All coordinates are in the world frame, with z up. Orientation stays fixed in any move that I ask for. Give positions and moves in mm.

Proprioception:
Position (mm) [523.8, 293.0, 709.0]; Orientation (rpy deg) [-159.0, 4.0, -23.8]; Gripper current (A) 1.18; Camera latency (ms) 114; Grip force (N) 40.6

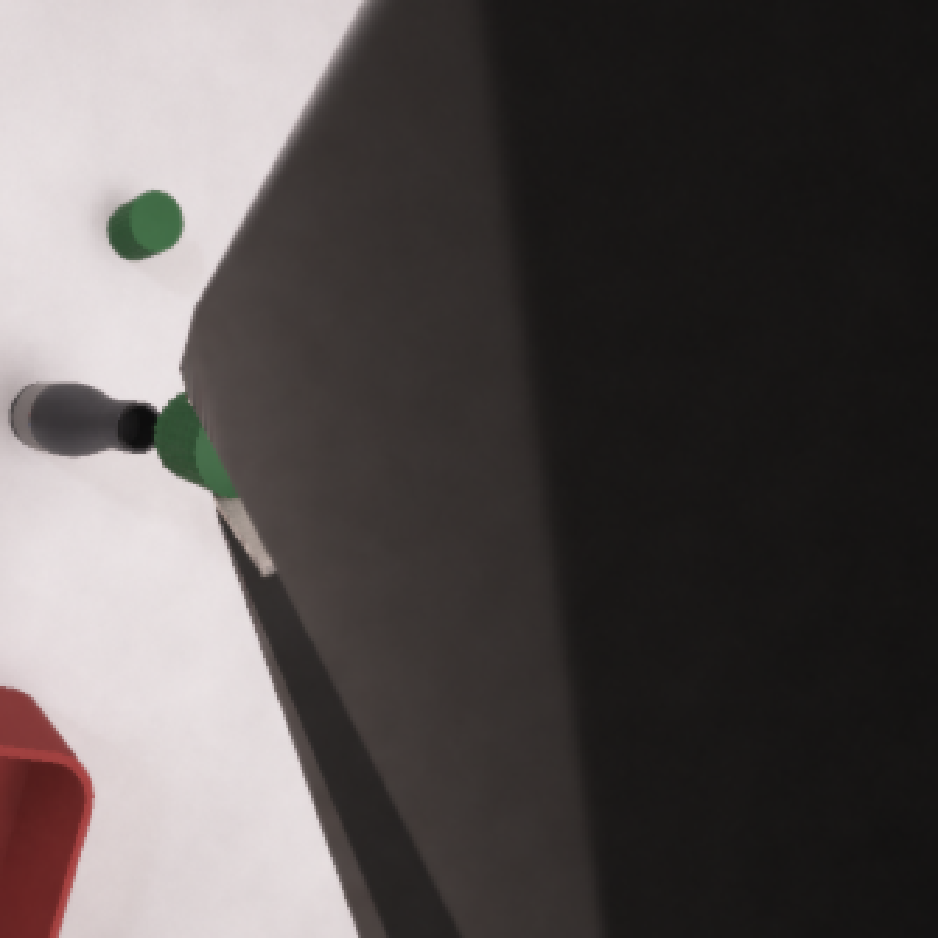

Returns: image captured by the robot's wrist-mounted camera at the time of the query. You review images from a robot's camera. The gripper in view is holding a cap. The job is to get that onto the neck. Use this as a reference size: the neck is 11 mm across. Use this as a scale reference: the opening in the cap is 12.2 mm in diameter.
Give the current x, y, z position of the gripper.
[523.8, 293.0, 709.0]
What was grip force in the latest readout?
40.6 N
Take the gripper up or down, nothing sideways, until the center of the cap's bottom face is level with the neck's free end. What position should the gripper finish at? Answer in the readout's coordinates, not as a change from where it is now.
[523.8, 293.0, 689.7]
